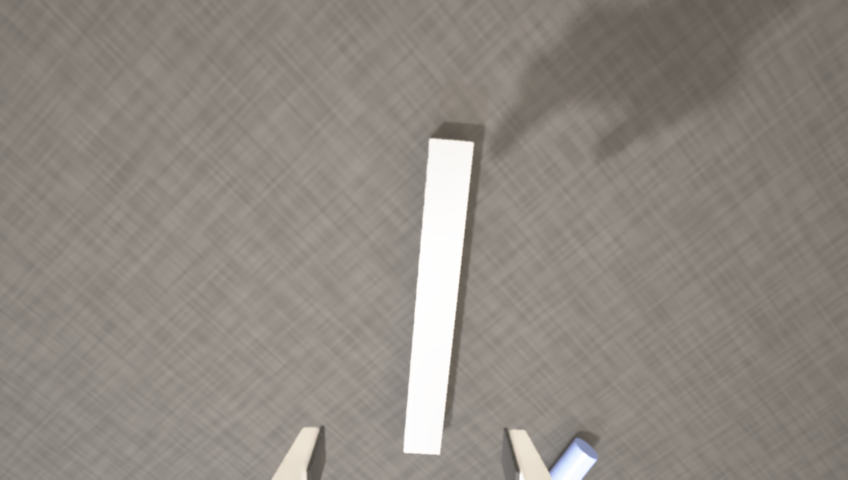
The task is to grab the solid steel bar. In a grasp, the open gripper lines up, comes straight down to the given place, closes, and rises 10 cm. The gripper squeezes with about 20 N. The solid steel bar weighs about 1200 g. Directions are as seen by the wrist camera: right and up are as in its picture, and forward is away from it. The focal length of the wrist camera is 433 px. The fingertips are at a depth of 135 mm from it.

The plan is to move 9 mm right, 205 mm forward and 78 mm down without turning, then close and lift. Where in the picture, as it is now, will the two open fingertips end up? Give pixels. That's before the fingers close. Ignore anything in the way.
(397, 419) and (467, 420)

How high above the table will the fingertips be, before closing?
7 mm

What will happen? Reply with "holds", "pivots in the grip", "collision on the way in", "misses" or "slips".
pivots in the grip

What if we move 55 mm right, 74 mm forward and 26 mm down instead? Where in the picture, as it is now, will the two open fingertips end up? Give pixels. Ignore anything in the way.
(474, 425) and (588, 426)

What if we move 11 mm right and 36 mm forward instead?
(374, 399) and (513, 401)

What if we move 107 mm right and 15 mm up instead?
(670, 394) and (844, 396)
